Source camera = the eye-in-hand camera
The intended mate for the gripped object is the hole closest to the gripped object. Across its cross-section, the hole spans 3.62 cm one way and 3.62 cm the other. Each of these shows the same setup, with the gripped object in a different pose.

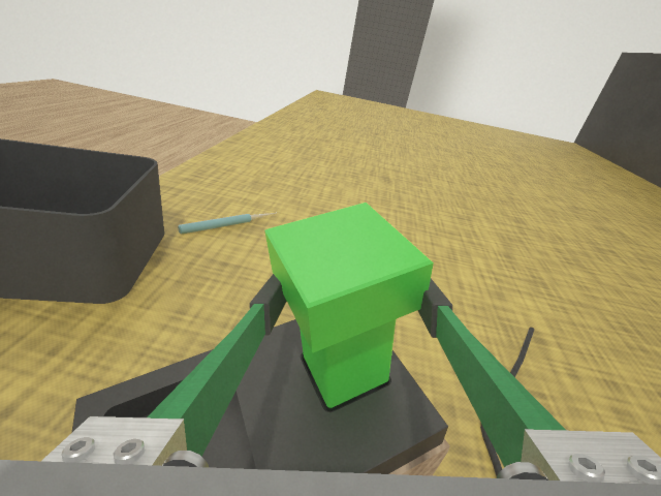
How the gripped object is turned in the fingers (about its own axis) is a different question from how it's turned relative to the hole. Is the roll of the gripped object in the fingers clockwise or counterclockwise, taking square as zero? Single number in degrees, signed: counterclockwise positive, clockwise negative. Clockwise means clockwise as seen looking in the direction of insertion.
27.3

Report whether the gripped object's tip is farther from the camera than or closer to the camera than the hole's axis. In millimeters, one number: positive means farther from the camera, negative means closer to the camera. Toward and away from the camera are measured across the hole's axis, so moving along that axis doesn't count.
0.0

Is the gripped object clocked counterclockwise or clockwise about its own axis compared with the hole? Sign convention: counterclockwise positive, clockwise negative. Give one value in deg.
0.0
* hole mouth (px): [344, 367]

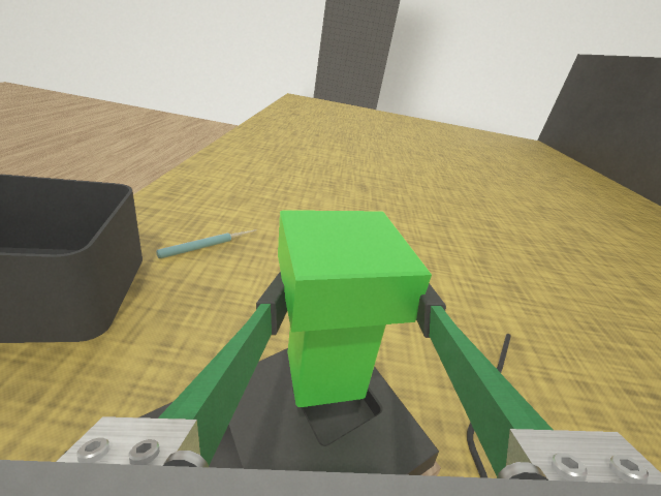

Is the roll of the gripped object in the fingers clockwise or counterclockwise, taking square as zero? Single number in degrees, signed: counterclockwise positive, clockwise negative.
15.8

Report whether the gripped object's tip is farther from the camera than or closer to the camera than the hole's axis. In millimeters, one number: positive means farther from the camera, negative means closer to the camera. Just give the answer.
3.2

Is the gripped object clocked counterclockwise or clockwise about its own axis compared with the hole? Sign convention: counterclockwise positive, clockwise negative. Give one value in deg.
-16.5
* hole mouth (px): [336, 398]

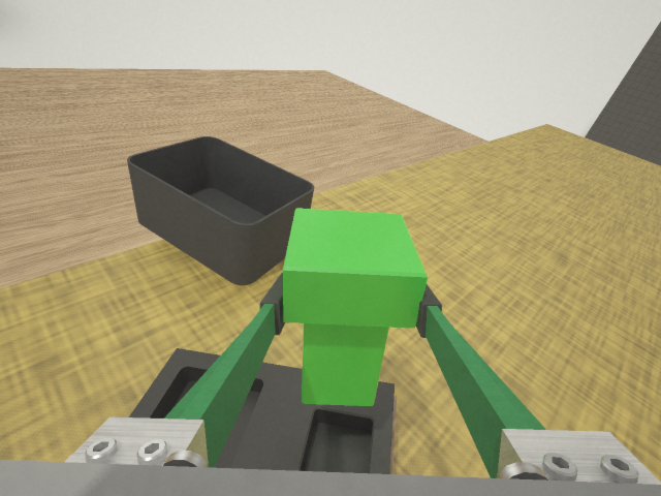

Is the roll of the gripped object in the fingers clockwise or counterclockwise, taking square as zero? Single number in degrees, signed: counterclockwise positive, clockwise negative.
2.9

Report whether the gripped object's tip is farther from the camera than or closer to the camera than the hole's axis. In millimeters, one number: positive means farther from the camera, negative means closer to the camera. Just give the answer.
11.4

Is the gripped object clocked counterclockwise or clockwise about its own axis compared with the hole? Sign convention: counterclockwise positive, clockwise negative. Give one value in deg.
11.6
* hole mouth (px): [338, 443]
